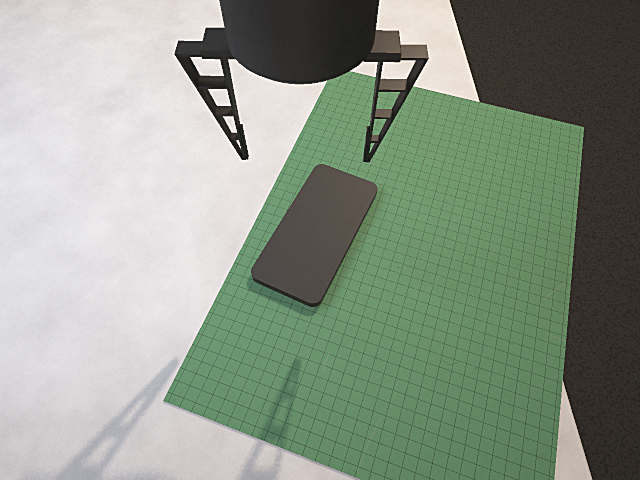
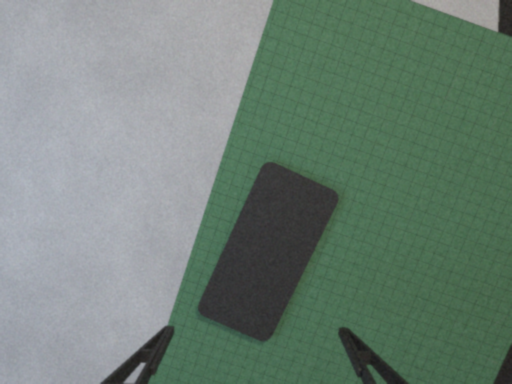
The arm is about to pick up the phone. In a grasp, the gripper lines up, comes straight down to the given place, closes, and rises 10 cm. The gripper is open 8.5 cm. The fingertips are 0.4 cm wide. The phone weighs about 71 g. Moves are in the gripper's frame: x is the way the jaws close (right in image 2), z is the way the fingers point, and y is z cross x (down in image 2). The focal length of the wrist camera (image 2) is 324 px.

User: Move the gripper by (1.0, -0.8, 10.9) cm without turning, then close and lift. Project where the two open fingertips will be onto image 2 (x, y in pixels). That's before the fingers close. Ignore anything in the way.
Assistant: (218, 252) and (317, 253)

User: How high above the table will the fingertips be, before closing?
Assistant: 0.6 cm

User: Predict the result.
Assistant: It's held firmly, and lifts cleanly.

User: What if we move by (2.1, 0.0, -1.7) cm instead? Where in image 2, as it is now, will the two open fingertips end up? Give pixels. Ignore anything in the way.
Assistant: (210, 349) and (393, 351)

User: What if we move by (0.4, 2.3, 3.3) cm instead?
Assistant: (194, 336) and (330, 338)

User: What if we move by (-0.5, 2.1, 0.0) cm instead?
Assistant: (166, 366) and (327, 367)

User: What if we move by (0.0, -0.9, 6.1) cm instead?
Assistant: (196, 271) and (316, 272)
